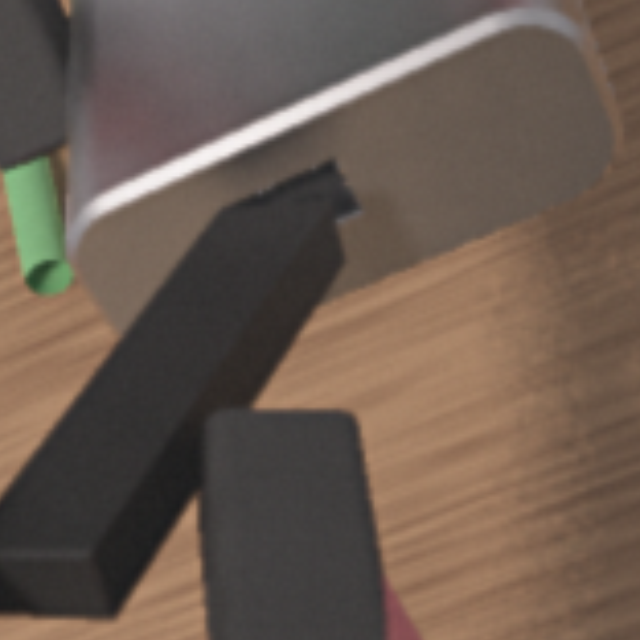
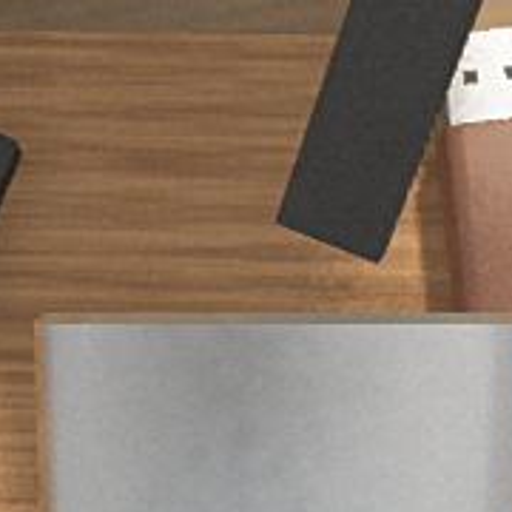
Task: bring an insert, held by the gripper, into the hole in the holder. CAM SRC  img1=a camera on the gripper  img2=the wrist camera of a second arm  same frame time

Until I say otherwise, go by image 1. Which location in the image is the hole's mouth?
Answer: (290, 210)
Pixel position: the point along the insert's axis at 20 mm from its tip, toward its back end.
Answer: (175, 386)
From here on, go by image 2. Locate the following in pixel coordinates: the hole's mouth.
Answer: (326, 313)
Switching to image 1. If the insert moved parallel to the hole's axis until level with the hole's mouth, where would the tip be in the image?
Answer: (277, 188)
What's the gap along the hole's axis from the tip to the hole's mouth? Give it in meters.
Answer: 0.0055 m
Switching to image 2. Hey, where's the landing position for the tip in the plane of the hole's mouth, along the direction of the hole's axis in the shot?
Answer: (329, 313)
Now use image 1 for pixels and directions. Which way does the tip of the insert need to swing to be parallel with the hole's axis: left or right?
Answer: left
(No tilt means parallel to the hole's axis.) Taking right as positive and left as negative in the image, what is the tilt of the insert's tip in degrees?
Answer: 23°
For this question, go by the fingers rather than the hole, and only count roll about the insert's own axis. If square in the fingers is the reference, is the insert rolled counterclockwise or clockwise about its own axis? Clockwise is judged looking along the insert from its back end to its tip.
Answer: counterclockwise
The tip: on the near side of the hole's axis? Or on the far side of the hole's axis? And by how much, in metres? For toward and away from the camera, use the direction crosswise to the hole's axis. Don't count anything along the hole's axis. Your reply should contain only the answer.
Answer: near side, 0.0021 m
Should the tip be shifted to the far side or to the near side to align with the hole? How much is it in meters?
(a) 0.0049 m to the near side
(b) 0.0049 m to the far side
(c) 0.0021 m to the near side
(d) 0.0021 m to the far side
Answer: d
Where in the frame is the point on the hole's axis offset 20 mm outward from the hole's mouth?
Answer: (312, 389)
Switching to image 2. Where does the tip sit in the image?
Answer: (330, 239)
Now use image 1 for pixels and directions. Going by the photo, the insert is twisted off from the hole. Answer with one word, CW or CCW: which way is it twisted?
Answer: CW
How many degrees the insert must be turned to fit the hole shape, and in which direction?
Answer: 10° counterclockwise
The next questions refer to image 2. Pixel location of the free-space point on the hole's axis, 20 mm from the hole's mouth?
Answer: (331, 43)
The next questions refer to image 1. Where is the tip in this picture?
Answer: (282, 234)
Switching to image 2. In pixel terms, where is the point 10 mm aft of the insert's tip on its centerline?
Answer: (378, 109)
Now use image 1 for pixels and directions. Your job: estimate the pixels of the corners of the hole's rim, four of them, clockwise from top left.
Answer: (220, 210), (333, 159), (361, 211), (250, 259)
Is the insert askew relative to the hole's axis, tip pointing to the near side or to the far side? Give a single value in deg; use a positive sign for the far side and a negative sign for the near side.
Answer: 9
